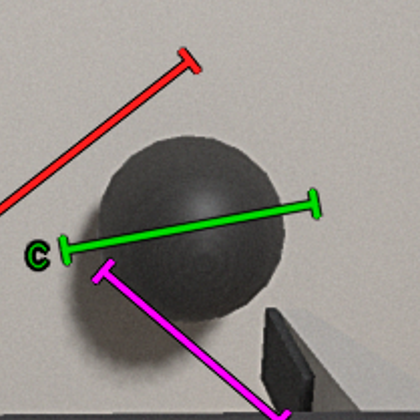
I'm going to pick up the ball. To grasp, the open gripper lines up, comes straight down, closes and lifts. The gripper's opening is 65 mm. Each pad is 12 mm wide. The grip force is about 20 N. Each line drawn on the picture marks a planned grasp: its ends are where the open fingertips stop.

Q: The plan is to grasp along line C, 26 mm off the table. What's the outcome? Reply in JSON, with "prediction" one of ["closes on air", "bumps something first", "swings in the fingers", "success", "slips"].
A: {"prediction": "success"}
